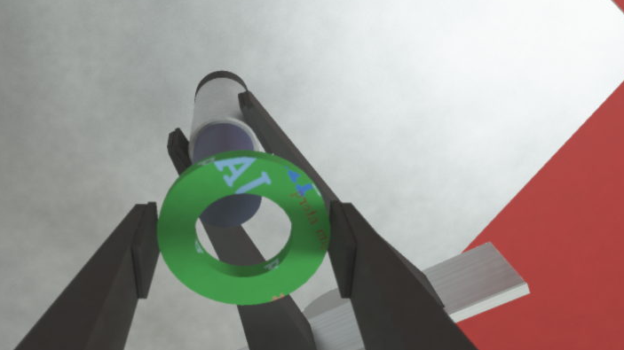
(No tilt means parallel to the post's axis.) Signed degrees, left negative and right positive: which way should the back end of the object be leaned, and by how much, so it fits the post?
+3°
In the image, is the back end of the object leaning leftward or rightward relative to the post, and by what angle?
Leftward, 3°
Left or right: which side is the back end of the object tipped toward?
Left
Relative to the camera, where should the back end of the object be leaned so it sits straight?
Away from the camera
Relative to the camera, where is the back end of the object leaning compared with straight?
Toward the camera
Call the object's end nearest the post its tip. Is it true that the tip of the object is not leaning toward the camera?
Yes
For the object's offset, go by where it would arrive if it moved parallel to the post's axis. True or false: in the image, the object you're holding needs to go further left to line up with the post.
True
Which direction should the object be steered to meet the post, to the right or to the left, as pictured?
It should be steered to the left.
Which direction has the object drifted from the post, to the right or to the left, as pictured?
It has drifted to the right.
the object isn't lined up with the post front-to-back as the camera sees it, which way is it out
back, away from the camera
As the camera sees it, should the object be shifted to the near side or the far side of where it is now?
the near side
